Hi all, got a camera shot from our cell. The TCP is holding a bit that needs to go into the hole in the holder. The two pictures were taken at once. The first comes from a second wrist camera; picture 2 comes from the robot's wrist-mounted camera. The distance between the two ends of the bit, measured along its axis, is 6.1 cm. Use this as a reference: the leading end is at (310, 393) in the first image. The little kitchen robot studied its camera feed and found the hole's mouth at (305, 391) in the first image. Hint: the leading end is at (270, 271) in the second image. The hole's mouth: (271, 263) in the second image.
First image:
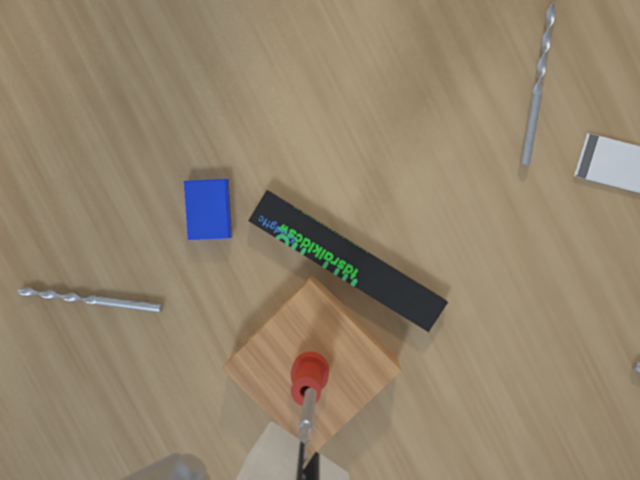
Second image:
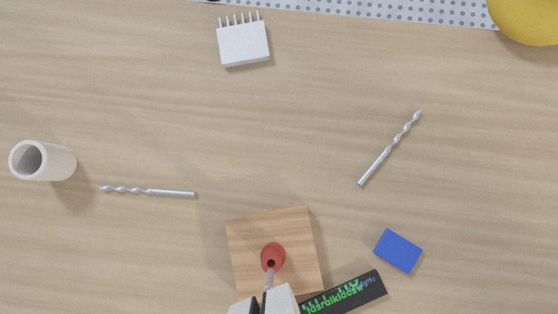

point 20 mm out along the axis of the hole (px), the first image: (300, 416)
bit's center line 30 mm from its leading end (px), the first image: (304, 431)
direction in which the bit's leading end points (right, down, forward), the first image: [0.04, -0.05, 1.00]
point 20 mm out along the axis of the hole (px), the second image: (268, 273)
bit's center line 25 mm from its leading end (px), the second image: (268, 288)
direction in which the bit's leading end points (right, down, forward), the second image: [0.02, 0.06, 1.00]
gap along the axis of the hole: 6 mm
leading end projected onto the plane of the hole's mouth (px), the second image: (271, 269)
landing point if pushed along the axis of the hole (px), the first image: (312, 387)

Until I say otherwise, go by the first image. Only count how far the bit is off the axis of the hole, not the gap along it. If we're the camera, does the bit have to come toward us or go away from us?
away from us

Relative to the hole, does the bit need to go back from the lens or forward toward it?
Back from the lens, 2 mm.

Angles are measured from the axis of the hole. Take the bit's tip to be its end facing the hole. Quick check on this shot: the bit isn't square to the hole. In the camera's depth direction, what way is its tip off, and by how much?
Away from the camera, 2°

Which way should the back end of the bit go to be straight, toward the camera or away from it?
Away from the camera, by 2°.
